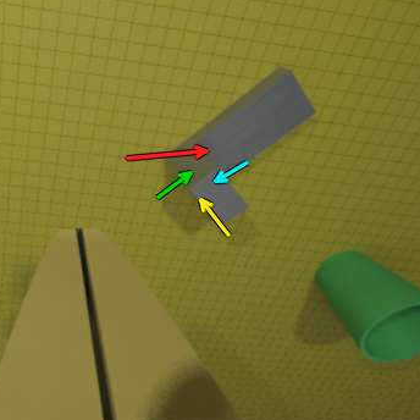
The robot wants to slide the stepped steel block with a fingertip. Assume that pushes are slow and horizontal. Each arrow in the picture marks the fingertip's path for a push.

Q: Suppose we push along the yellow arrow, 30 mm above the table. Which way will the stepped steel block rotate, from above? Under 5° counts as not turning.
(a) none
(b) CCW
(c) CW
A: c
